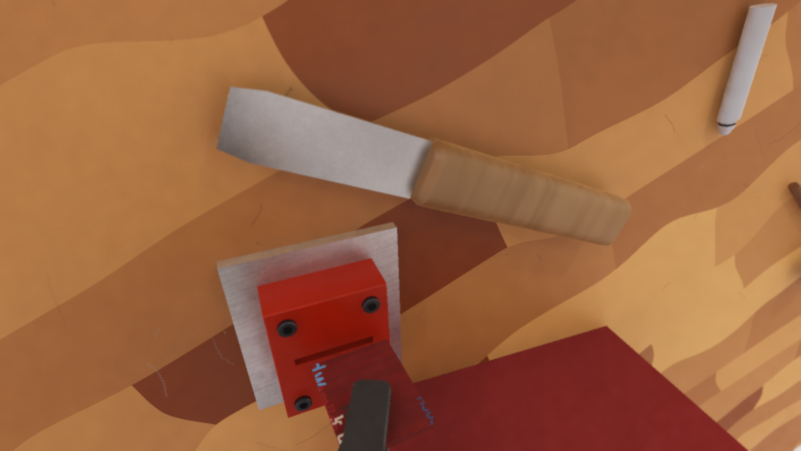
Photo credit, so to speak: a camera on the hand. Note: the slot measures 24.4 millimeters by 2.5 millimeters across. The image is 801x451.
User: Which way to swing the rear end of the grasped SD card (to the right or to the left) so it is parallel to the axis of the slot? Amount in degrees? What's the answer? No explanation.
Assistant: 3 deg left

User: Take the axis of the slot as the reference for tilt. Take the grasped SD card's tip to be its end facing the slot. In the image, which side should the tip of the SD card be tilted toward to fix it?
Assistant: Right

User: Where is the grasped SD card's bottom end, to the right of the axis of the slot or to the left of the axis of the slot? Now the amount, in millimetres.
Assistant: 3.8 mm right
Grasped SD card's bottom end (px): (350, 354)
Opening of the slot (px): (335, 350)
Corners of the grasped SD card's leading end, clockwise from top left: (310, 365), (386, 338), (386, 343), (311, 370)
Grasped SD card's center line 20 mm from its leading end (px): (374, 405)
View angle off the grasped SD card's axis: 48 deg
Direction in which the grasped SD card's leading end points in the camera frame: [-0.42, -0.46, 0.78]
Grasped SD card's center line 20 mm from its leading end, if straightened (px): (371, 406)
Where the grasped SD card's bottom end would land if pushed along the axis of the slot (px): (347, 347)
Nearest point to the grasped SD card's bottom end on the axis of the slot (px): (337, 357)
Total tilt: 3 deg
